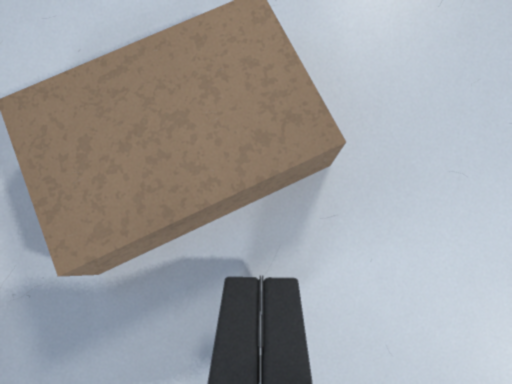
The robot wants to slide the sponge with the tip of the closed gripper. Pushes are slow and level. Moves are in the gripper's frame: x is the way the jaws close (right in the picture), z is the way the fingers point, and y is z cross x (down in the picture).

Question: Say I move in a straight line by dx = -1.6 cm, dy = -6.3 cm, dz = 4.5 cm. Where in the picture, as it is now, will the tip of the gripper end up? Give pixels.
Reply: (223, 100)

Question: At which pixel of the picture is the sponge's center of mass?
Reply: (177, 135)

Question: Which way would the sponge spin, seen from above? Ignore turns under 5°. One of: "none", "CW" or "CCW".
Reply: CCW
